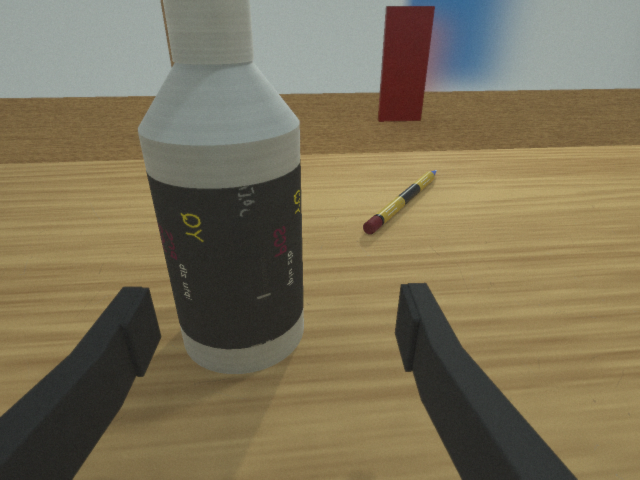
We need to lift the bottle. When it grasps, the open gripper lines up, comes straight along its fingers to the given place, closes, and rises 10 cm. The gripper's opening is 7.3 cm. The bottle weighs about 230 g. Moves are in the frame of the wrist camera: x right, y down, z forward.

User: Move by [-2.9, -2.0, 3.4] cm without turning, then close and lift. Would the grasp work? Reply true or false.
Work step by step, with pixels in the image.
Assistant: Open fingertips: [116, 245] and [305, 243]
Their height above the table: 6.1 cm
Way in: clear.
The fingers overlap it by 1.0 cm from their tips.
They meet a corner or a slope.
That's too steep for friction to hold.
Answer: false

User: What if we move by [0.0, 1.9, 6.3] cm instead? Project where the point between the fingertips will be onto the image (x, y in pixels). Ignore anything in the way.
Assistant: [291, 328]

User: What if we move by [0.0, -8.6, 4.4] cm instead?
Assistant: [288, 84]

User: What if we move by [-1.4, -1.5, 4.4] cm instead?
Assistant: [255, 256]

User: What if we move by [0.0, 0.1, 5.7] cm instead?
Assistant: [290, 290]

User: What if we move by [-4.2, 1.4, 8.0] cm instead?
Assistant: [210, 309]

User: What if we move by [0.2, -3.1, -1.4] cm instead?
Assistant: [278, 203]
